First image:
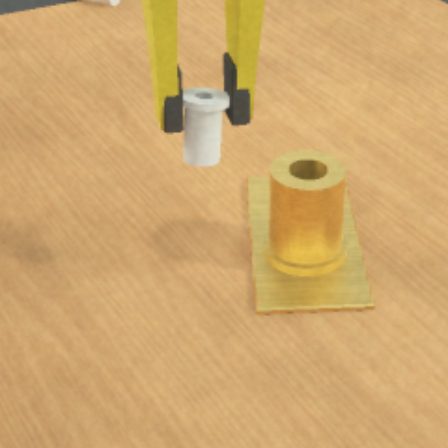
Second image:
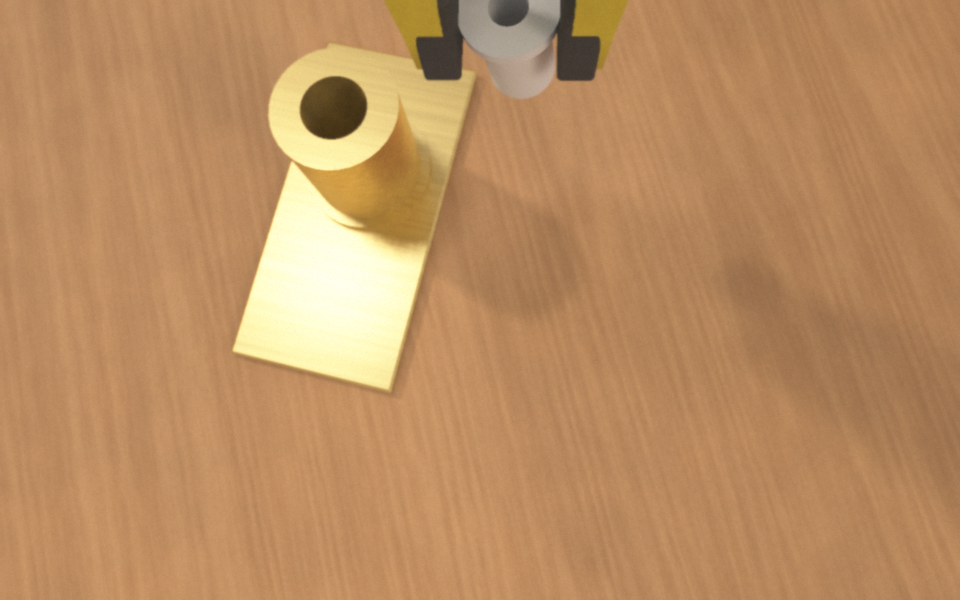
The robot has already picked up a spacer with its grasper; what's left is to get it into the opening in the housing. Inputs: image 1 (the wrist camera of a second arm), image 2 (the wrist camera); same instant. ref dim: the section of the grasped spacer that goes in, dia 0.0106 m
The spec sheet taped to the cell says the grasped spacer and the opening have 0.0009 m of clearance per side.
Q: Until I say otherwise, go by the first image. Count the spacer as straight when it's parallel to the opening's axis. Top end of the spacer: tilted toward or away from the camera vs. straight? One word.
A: away
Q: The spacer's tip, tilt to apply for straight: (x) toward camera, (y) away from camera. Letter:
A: y
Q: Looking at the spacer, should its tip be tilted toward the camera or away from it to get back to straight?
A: away
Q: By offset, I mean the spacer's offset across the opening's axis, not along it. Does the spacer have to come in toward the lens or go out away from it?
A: out
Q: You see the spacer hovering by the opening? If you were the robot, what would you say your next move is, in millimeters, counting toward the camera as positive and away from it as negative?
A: -11 mm
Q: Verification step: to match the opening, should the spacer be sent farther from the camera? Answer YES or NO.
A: YES
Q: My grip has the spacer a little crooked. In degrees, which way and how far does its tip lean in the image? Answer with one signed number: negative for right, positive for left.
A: 4°
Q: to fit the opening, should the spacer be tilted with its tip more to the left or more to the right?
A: right
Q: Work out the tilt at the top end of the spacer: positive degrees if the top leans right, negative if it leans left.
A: +4°
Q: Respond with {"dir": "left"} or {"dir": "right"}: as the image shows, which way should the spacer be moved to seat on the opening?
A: {"dir": "right"}
